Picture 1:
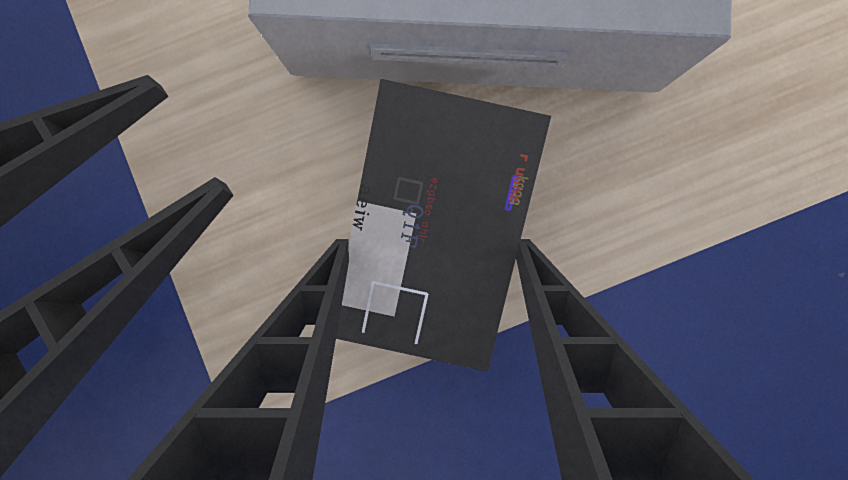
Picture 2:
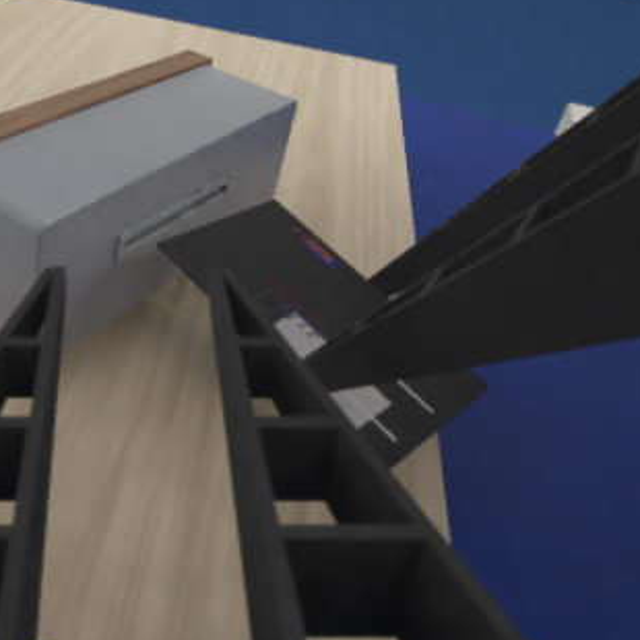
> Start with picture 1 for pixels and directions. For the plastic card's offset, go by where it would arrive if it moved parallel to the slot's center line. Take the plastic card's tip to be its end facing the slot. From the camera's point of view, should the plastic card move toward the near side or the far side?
Toward the far side.

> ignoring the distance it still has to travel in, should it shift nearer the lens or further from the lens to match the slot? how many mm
further from the lens, 4.9 mm

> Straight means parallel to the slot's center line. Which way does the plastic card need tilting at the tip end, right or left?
Left

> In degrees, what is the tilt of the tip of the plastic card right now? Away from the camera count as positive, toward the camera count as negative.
-12°
